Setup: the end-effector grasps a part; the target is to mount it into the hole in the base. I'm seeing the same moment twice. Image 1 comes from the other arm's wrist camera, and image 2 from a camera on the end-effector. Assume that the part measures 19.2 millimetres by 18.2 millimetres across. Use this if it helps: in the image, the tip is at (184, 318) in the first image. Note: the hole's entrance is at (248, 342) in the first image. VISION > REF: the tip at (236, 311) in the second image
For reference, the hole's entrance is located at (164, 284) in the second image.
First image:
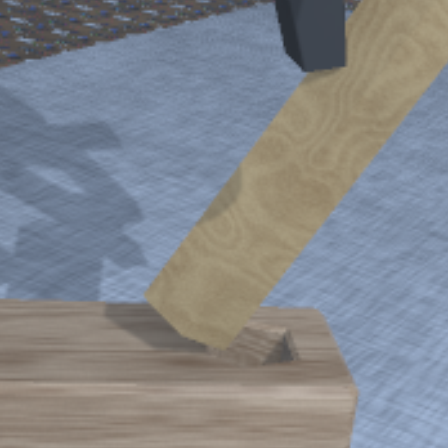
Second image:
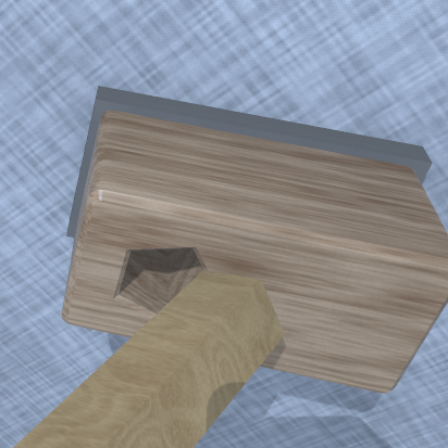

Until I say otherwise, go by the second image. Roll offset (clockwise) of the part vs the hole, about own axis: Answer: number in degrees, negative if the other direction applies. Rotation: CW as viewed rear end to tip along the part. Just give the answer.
-6

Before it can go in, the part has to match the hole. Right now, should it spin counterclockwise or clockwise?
clockwise

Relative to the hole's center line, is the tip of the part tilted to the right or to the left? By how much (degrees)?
right, 29°

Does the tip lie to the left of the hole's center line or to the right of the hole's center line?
right

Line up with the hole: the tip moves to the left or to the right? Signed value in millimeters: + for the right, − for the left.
-13.7

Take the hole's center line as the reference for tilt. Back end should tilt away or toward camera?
away

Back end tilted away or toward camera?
toward
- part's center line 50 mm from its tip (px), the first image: (340, 112)
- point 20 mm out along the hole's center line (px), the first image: (259, 251)
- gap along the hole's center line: 6.2 mm
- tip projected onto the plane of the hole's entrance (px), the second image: (233, 290)
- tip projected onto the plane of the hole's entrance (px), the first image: (182, 346)

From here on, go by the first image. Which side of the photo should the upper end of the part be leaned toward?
The left.

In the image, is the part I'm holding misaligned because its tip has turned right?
No

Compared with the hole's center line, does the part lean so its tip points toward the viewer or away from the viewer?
toward

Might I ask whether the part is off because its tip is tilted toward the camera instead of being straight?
Yes
